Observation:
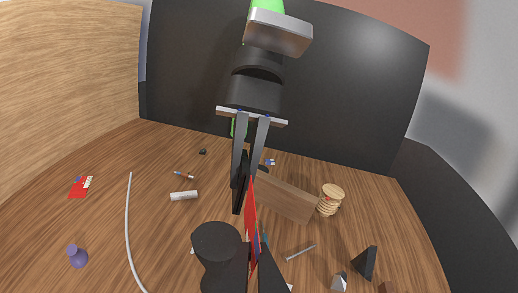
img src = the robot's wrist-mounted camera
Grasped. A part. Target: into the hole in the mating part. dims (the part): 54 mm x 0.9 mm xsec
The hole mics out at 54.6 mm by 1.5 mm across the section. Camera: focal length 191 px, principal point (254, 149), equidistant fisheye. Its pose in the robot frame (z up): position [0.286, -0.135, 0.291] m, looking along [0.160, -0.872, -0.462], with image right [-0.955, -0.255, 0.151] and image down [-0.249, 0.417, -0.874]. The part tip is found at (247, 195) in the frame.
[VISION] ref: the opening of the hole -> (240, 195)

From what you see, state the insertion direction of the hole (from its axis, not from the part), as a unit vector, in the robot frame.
[0.34, -0.94, -0.07]
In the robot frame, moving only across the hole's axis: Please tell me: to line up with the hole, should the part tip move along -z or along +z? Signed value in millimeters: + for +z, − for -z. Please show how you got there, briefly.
Move right ≈ -7.1 mm, along [-0.92, -0.35, 0.18]
Move farther from the camera ≈ 7.5 mm, along [-0.19, 0.00, -0.98]
z: -7.1 × 0.18 + 7.5 × -0.98 = -8.6 mm
Answer: -8.6
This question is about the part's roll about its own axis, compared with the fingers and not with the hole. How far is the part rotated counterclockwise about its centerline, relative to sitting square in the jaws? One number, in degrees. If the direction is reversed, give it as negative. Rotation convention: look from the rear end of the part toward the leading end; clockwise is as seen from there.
-9
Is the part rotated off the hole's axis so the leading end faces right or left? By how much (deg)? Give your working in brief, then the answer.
Leading end at (247, 195)
50 mm back along its center line: (250, 233)
If it were straight, that would be at (251, 230)
The difference has a component of 0.9 px left
At about 1.15 px/mm, that's 0.9 / 1.15 = 0.8 mm
Its rear end leans asin(0.8 / 50) = 1° that way, so its leading end points right
Answer: 1 deg right
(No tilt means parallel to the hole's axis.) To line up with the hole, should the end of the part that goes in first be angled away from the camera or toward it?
away
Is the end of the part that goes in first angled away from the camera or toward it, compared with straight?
toward
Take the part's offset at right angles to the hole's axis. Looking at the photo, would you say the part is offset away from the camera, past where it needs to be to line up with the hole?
No
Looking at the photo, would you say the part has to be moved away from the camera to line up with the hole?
Yes
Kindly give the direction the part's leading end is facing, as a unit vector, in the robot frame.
[0.34, -0.94, 0.01]
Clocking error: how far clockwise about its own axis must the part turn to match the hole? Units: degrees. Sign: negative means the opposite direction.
+5
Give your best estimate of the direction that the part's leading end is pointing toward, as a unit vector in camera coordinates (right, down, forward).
[-0.09, -0.48, 0.87]
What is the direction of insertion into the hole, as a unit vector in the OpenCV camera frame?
[-0.10, -0.42, 0.90]
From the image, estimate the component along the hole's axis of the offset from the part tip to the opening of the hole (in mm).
10.1
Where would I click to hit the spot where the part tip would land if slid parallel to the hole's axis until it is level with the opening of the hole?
(246, 189)
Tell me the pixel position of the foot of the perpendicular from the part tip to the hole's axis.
(241, 201)
